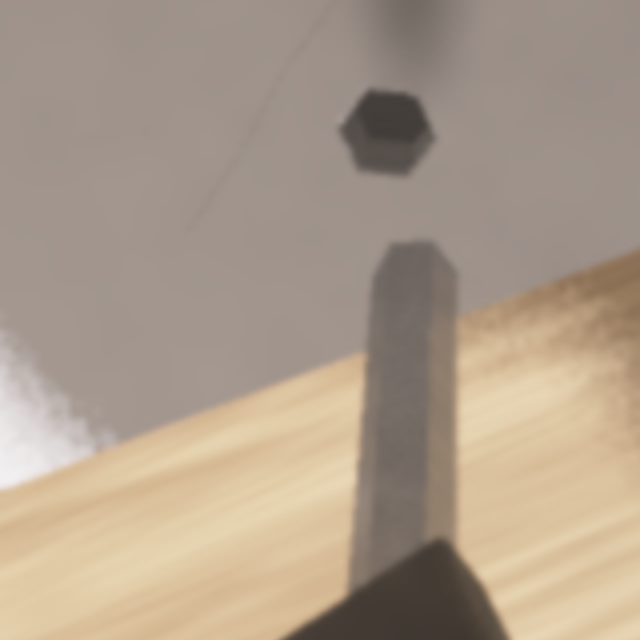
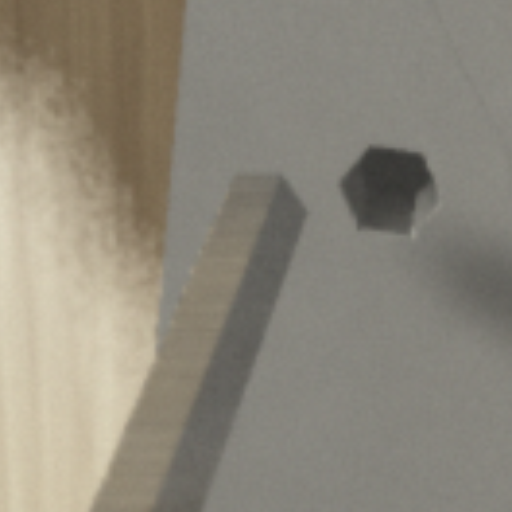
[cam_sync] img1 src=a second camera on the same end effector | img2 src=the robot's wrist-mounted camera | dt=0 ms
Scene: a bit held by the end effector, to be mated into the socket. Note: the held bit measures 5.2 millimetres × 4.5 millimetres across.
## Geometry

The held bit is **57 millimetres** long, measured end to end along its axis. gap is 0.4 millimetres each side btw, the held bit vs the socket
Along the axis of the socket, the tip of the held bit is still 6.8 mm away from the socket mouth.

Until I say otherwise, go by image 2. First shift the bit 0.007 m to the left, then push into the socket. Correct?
Not yet. That move goes the wrong way. Swing the bit's rear end 3° to the right and 3° nearer to the camera, pivoting on its tip. Roll it 11° clockwise, as seen from its rear end. Shift the bit 0.007 m to the right. Then slide it straight in.
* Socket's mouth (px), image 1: (387, 132)
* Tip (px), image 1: (414, 273)
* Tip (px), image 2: (263, 208)
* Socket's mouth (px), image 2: (391, 192)
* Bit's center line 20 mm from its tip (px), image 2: (196, 379)
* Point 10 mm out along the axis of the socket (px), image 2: (380, 262)
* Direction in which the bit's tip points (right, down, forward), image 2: [0.07, -0.59, 0.80]
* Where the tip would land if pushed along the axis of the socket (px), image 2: (275, 162)
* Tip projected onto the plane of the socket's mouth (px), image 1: (423, 234)
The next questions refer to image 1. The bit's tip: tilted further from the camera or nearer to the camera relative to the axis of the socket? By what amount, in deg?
1° nearer
